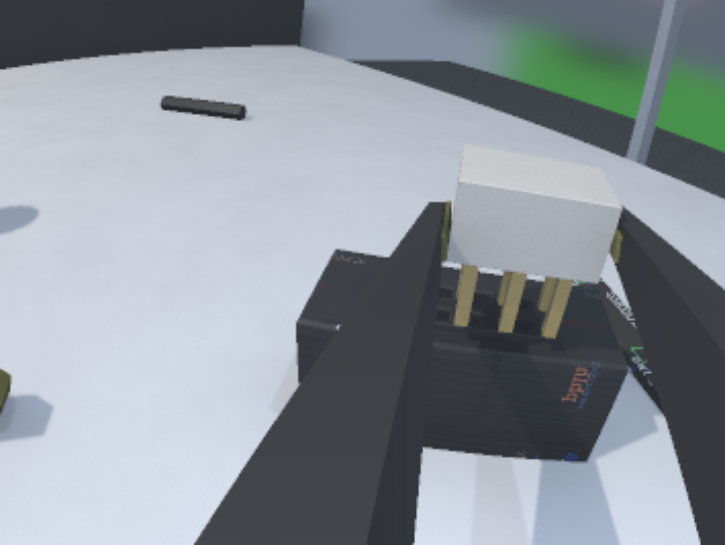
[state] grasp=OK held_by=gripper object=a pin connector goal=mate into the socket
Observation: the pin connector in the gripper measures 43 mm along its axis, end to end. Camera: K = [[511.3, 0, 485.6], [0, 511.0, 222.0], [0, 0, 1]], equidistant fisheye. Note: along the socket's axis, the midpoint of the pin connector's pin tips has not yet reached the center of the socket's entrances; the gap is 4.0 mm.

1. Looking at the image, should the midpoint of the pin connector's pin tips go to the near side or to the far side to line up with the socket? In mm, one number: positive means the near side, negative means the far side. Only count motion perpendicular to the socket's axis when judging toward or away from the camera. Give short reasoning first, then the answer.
Tip at (504, 314), socket at (482, 307)
Gap along the axis ≈ 4.0 mm
Pushed straight in, it lands at (501, 326)
Its miss has a component of 13.7 px to the near side
Scale that way ≈ 1.93 px/mm
Offset = 13.7 / 1.93 = 7.1 mm
Answer: -7.1
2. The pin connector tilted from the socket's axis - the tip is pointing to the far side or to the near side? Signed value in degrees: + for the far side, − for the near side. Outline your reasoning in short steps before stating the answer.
If it were straight, the pin connector would be seen about 56° from end-on
It's seen about 54° from end-on
Its top leans 56 - 54 = 2° to the near side, so its tip points to the far side
Answer: +2
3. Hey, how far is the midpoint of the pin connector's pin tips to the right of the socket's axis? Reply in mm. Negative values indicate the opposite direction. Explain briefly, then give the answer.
Tip at (504, 314), socket at (482, 307)
Gap along the axis ≈ 4.0 mm
Pushed straight in, it lands at (501, 326)
Its miss has a component of 22.9 px right
Scale that way ≈ 3.46 px/mm
Offset = 22.9 / 3.46 = 6.6 mm
Answer: +6.6
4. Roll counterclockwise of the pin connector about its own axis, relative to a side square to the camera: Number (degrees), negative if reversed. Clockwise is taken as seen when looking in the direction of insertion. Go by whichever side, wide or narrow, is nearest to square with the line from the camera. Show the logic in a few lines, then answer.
Across its tip, its midline runs from (455, 307) to (552, 320)
Square to the camera, that would run from (456, 302) to (552, 326)
So it's rolled about 10° counterclockwise
Answer: +10
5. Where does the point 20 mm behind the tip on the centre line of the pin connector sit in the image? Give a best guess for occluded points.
(519, 253)
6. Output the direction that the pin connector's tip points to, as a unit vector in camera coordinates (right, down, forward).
[-0.17, 0.88, 0.45]
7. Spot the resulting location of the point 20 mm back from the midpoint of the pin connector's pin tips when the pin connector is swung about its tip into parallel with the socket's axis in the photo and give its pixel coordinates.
(519, 252)
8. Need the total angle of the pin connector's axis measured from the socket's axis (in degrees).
3°
